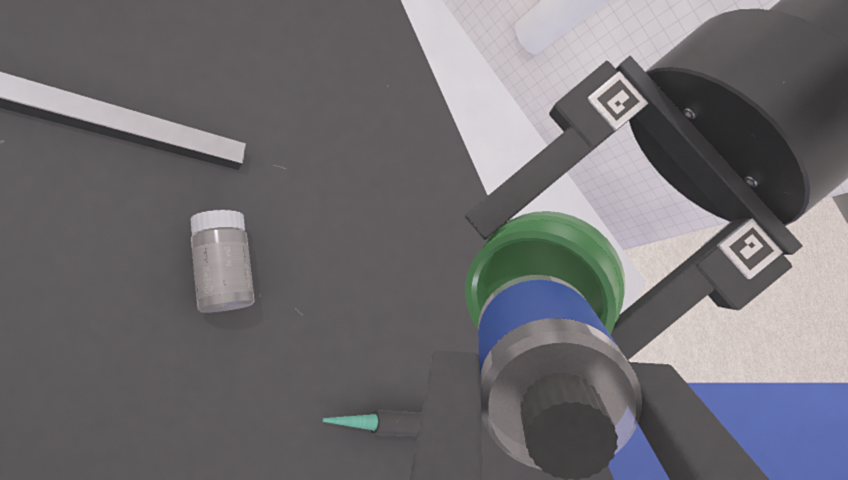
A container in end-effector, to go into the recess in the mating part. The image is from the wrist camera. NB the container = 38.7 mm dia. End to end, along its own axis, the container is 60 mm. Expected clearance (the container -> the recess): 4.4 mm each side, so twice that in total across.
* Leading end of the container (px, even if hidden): (534,326)
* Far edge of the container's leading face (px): (515,368)
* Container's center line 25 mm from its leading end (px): (546,362)
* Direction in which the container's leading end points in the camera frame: [0.11, -0.23, 0.97]
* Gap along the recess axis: 1.5 cm
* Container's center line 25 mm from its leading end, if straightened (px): (514,365)
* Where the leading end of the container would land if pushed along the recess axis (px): (544,308)
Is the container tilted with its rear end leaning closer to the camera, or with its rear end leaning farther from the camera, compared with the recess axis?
Closer
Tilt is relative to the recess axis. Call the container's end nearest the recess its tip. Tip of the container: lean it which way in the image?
Right
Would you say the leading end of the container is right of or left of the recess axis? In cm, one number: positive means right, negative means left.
0.4
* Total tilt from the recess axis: 21 deg
